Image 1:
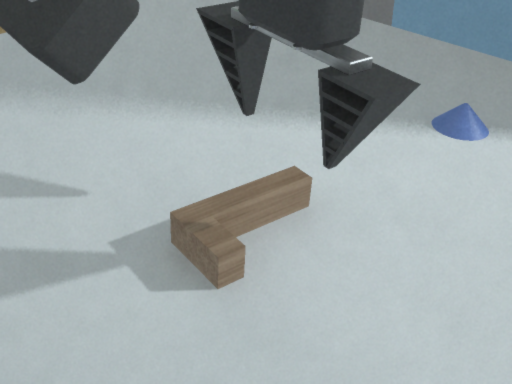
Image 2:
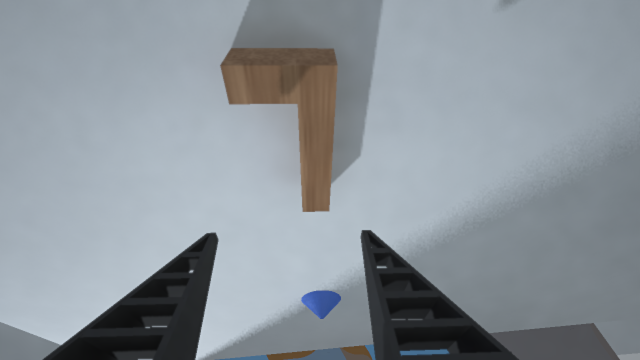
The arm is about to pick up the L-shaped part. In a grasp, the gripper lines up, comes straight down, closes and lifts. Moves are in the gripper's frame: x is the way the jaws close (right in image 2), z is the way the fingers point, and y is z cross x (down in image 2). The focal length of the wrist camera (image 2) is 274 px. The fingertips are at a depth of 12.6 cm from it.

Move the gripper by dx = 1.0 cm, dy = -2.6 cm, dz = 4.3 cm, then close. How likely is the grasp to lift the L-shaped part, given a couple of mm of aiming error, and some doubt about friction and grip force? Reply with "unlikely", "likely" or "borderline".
likely

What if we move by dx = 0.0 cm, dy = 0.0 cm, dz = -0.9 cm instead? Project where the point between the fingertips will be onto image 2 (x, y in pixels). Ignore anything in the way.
[288, 252]

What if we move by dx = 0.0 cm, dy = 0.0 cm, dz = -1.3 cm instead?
[288, 260]
